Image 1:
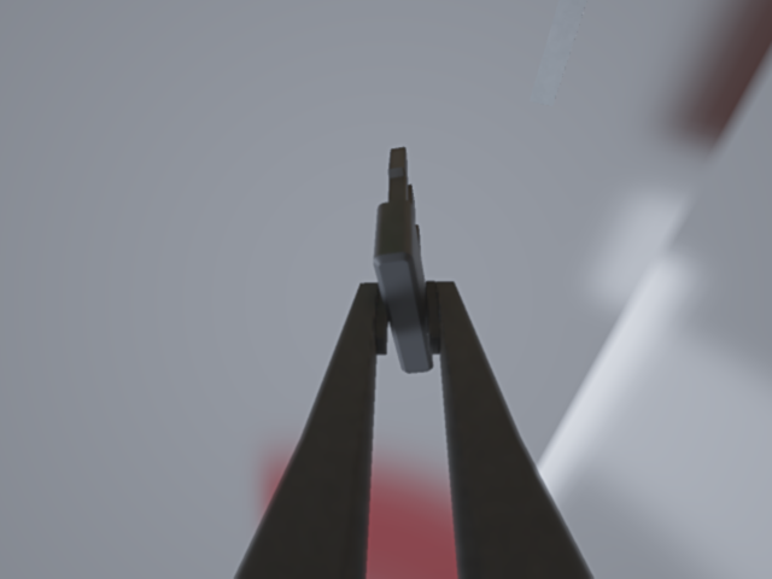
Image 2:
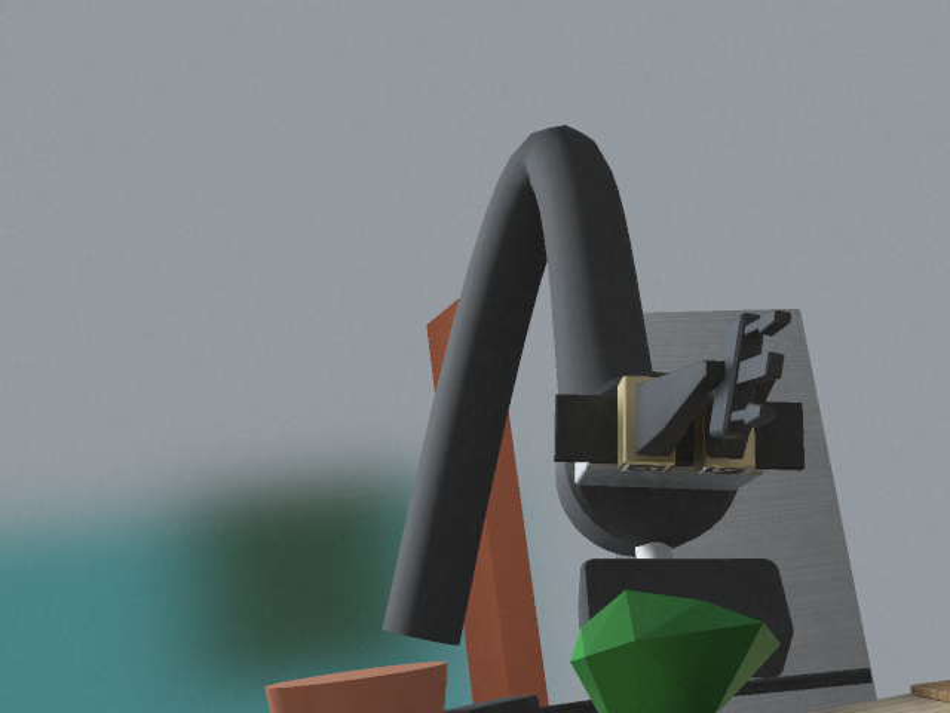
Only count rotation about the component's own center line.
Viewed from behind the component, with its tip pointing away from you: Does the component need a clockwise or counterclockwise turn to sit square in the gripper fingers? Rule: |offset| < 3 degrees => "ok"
clockwise
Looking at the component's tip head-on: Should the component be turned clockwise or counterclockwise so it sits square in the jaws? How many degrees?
counterclockwise, 8.2 degrees
